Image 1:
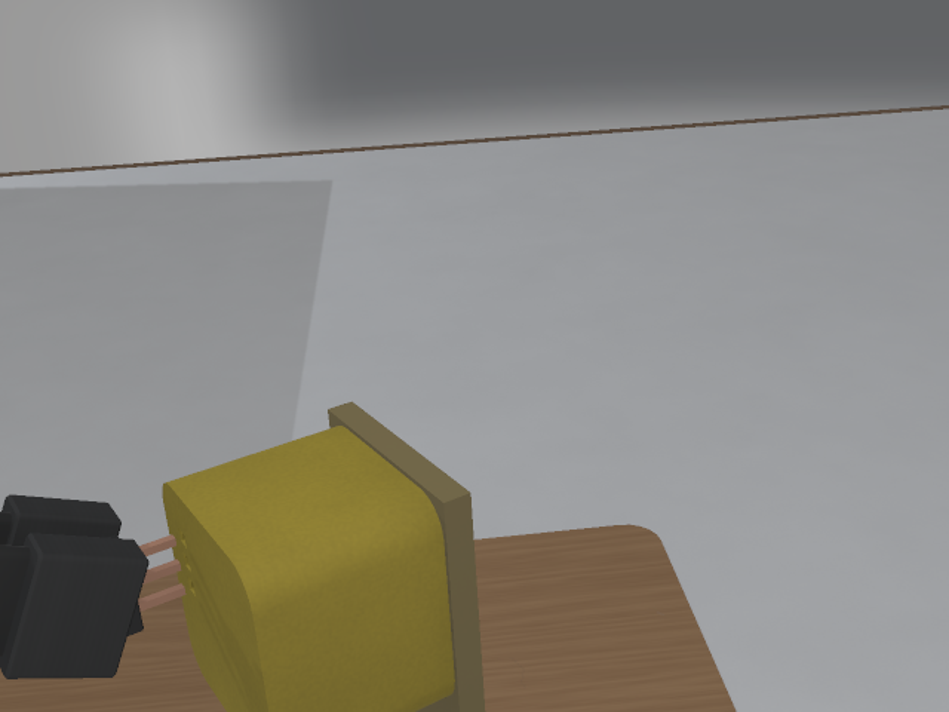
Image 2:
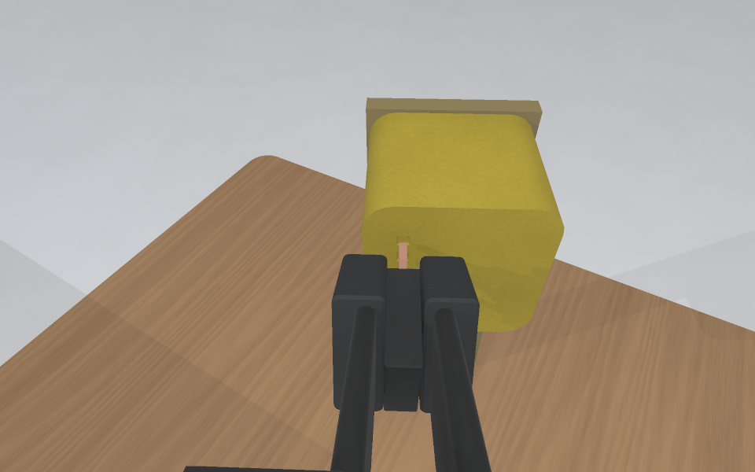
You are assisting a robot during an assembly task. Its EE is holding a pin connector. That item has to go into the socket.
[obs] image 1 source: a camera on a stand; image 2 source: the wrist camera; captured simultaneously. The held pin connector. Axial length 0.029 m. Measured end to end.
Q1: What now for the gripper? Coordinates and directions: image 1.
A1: It's lined up and straight, so guide it straight in.
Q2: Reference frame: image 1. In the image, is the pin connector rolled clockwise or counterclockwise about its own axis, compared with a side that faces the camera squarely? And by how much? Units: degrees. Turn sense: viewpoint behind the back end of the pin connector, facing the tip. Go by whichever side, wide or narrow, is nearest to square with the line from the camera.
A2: Clockwise, 33.2°
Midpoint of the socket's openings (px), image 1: (187, 562)
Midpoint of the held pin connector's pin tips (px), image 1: (179, 564)
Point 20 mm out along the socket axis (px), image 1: (71, 604)
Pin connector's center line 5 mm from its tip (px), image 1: (151, 574)
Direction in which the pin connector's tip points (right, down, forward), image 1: [0.84, -0.26, 0.47]
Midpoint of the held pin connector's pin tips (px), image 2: (402, 261)
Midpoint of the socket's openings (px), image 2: (402, 256)
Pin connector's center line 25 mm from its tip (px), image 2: (401, 368)
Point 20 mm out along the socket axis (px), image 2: (402, 337)
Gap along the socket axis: 1 mm
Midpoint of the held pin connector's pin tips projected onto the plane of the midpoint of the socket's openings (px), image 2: (402, 256)
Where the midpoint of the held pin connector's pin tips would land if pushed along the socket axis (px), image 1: (186, 561)
